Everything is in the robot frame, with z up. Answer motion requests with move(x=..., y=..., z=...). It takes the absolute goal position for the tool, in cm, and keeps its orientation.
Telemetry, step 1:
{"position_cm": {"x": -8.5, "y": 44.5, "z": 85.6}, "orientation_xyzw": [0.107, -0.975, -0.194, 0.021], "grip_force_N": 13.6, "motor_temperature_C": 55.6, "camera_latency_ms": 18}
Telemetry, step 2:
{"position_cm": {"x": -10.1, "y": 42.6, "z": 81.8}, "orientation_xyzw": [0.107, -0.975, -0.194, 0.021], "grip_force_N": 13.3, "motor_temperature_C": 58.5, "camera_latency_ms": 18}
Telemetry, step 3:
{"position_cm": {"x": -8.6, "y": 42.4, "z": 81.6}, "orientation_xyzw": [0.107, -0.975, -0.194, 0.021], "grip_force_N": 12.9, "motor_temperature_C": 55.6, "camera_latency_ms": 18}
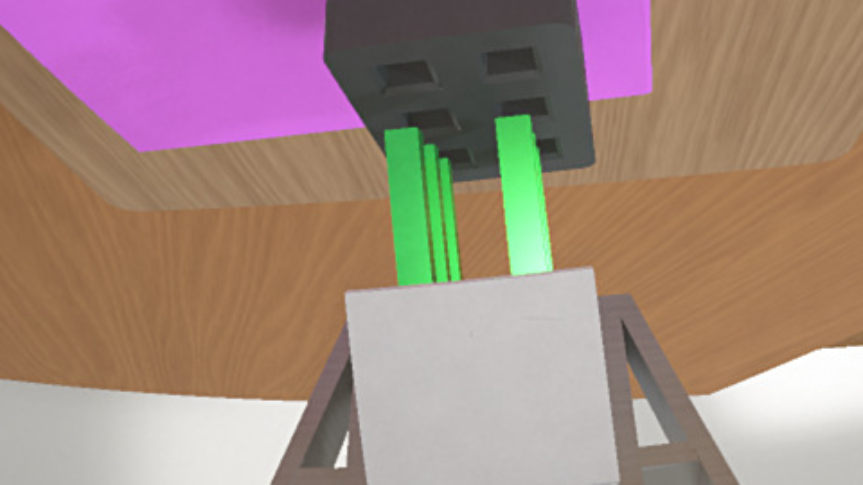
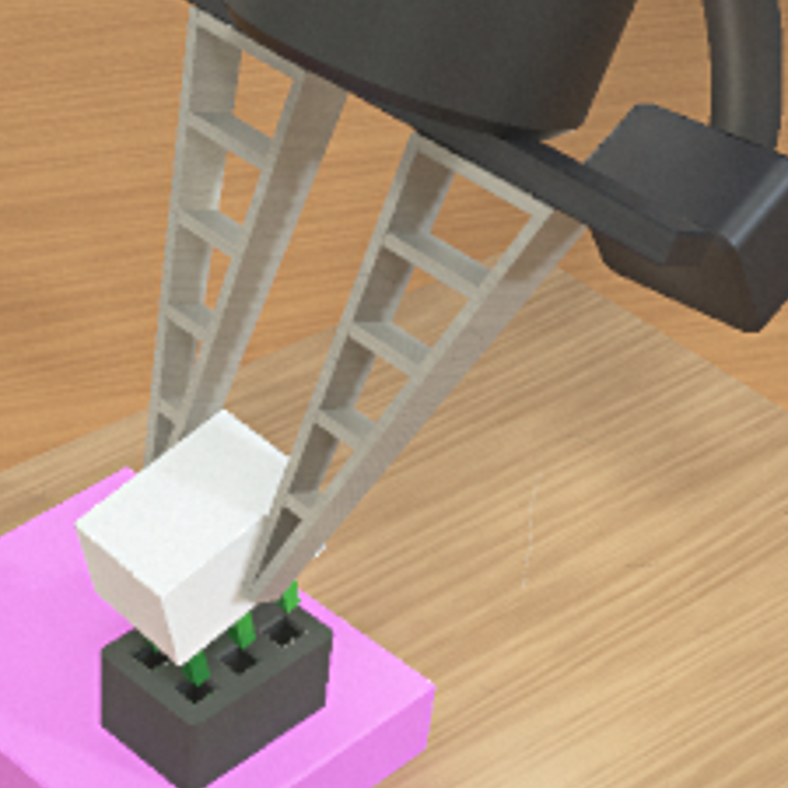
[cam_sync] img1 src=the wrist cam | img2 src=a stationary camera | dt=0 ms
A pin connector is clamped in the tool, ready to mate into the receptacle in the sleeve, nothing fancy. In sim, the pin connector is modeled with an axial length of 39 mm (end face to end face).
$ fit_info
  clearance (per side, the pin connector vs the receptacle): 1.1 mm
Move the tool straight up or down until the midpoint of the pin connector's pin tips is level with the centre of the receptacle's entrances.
move(x=-8.6, y=42.4, z=81.2)

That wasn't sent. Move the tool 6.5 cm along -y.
move(x=-8.6, y=35.9, z=81.6)
